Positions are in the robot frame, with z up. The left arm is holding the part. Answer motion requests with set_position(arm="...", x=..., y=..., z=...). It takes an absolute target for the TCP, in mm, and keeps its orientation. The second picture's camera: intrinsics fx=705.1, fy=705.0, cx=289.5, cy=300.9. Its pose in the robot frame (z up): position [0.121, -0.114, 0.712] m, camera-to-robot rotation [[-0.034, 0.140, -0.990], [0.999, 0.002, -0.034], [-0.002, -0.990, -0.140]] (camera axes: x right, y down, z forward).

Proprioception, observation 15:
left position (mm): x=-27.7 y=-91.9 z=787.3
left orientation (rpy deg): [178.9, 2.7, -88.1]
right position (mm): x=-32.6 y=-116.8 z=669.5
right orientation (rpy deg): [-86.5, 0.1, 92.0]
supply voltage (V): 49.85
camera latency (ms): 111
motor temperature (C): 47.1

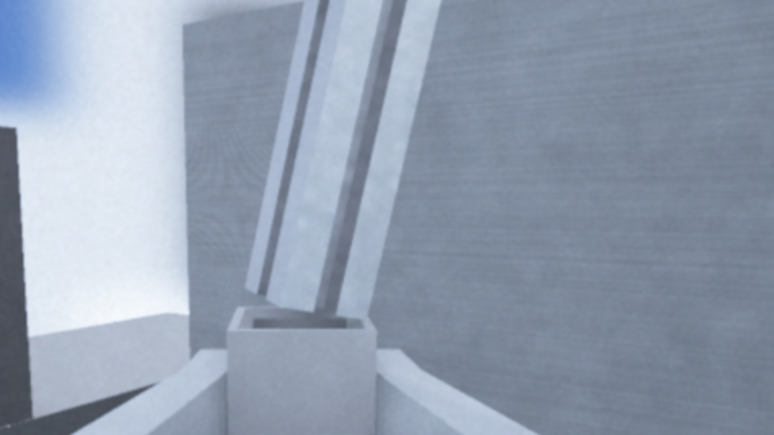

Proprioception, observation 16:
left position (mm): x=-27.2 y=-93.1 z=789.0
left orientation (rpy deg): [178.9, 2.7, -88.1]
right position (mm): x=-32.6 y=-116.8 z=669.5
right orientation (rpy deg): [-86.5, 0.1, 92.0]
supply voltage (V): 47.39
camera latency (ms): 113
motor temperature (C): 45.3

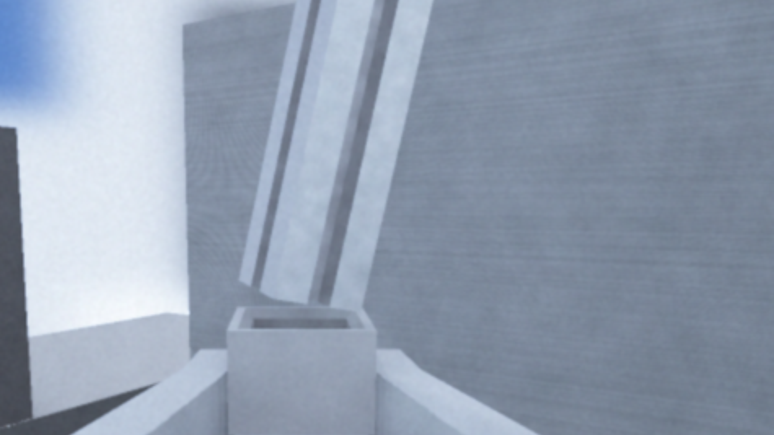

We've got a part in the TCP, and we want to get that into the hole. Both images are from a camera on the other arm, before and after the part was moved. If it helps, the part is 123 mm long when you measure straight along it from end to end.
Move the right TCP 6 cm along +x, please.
set_position(arm="right", x=27.4, y=-116.8, z=669.5)
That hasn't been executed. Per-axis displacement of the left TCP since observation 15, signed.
x=0.5 y=-1.2 z=1.7
